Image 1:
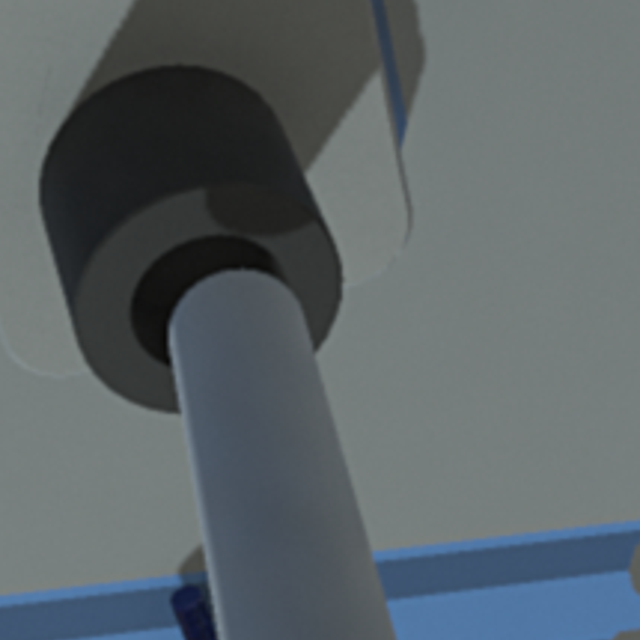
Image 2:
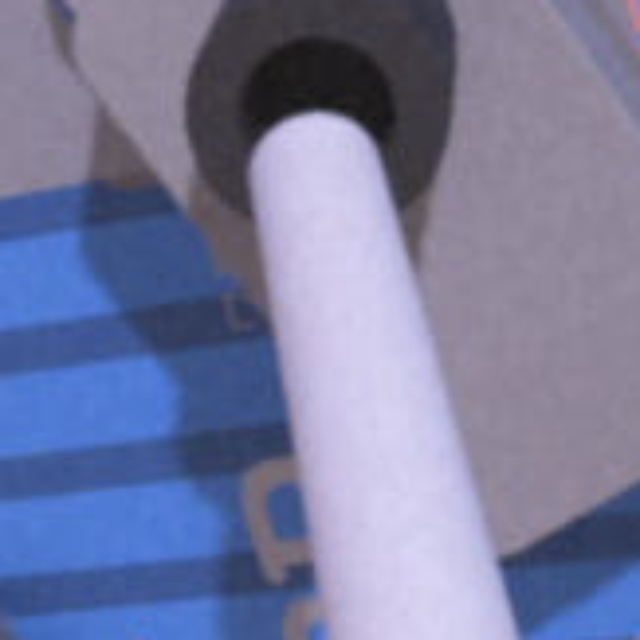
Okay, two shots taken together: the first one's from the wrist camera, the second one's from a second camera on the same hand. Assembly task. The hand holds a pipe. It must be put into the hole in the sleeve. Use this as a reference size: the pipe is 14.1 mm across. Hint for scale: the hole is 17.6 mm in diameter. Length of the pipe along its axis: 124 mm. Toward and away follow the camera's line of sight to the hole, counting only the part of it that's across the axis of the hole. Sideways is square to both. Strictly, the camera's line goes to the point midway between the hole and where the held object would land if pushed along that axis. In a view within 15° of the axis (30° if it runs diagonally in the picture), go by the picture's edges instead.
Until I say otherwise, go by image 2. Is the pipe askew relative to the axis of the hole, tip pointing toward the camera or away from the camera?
toward
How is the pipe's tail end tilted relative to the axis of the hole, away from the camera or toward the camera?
away
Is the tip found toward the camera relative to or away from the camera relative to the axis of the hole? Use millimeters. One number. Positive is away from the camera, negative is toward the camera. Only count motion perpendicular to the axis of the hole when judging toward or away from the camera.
3
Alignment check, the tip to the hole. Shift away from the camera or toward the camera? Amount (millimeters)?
toward, 3 mm
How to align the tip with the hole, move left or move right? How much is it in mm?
left, 2 mm
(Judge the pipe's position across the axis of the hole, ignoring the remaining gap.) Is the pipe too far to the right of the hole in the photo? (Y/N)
Y
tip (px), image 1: (237,333)
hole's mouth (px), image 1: (209,304)
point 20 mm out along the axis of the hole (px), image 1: (248,410)
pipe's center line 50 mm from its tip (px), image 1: (291,572)
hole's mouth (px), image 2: (316,114)
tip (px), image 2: (314,174)
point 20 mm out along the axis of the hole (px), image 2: (301,168)
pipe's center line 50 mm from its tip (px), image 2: (367,404)
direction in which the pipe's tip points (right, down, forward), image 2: [0.00, -0.53, 0.85]
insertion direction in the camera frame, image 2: [0.18, -0.43, 0.88]
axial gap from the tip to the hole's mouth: 11 mm
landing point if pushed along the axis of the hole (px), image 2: (322,144)
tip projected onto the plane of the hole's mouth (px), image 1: (215,276)
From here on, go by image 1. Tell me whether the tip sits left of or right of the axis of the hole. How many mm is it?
right, 2 mm
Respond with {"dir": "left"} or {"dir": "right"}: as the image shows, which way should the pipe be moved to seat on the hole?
{"dir": "left"}
